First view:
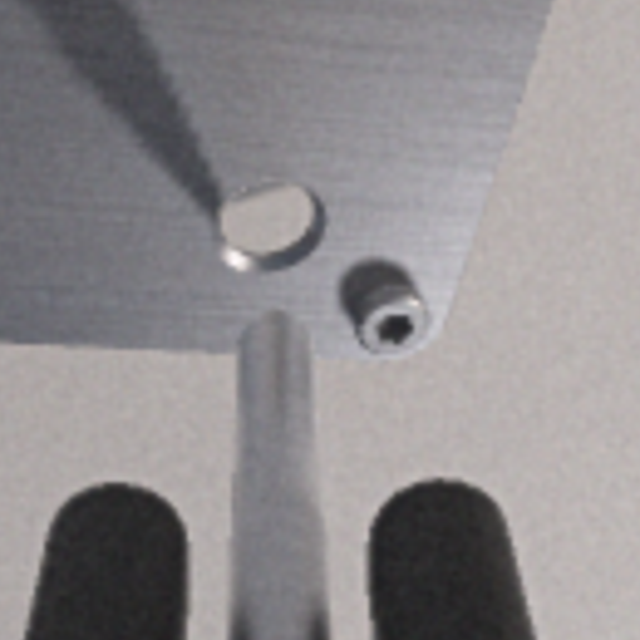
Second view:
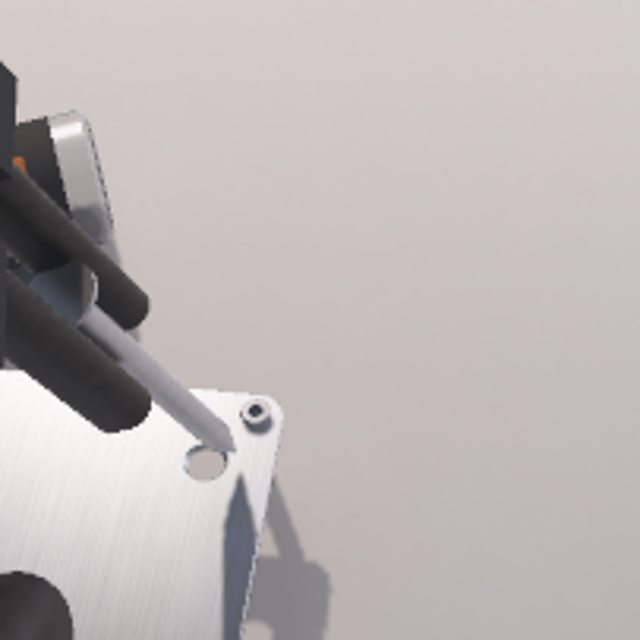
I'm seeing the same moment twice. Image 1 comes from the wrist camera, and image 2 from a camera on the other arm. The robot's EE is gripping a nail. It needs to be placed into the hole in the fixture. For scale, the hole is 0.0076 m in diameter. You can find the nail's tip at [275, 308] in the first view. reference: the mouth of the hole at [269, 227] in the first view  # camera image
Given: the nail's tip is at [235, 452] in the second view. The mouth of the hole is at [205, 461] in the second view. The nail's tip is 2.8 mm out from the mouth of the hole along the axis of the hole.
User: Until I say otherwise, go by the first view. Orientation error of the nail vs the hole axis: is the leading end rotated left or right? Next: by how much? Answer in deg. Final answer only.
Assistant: Right, 5.0°

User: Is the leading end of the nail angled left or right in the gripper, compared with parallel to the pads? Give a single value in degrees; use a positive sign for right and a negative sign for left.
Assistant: 0.0

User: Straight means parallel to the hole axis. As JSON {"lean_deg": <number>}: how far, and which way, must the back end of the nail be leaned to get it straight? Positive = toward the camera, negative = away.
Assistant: {"lean_deg": -20.6}

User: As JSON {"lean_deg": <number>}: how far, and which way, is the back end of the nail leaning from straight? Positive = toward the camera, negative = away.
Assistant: {"lean_deg": 20.6}

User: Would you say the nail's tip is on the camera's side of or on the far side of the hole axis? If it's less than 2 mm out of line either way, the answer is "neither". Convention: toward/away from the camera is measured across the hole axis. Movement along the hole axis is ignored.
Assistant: Far side

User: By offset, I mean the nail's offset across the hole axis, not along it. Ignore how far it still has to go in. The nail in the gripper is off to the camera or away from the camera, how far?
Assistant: Away from the camera, 6.0 mm.
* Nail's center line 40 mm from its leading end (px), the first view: [278, 536]
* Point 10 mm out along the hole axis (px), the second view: [200, 434]
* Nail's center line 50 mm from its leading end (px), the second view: [117, 349]
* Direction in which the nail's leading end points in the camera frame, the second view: [0.26, 0.31, 0.91]
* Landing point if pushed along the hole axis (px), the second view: [236, 459]
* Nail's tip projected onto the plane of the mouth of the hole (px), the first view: [269, 287]
